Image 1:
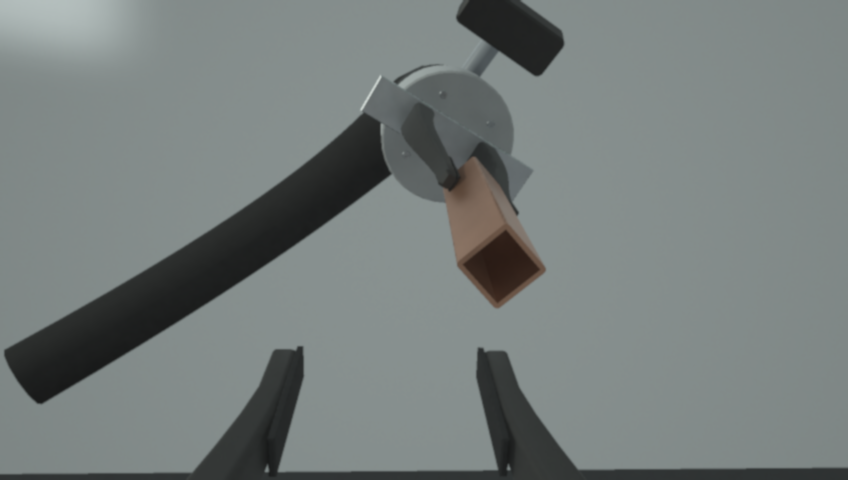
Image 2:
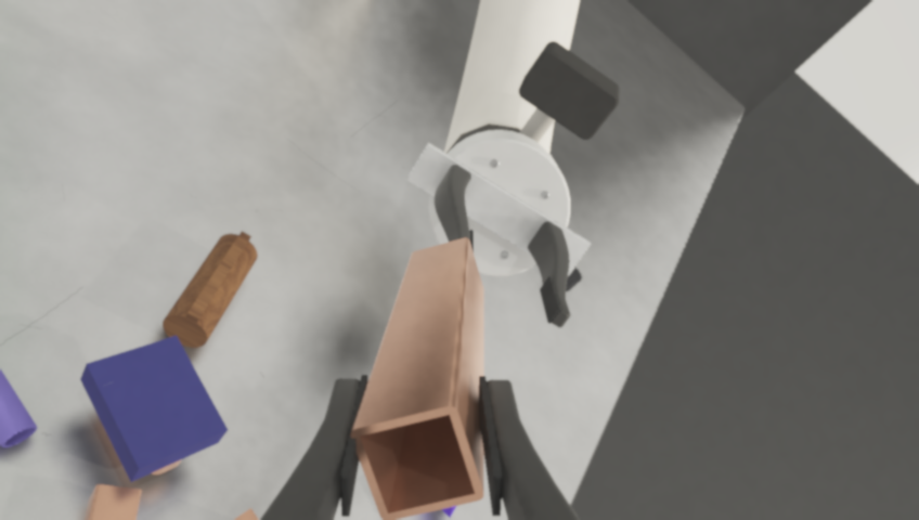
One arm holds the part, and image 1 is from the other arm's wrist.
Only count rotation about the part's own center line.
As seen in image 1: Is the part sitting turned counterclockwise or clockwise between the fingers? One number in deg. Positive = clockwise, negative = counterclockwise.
18
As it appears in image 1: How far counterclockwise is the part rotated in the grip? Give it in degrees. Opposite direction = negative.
-18
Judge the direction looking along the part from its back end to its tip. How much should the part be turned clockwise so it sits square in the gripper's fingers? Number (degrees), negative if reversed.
18
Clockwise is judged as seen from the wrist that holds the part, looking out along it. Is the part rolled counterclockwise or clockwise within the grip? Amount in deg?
18° counterclockwise
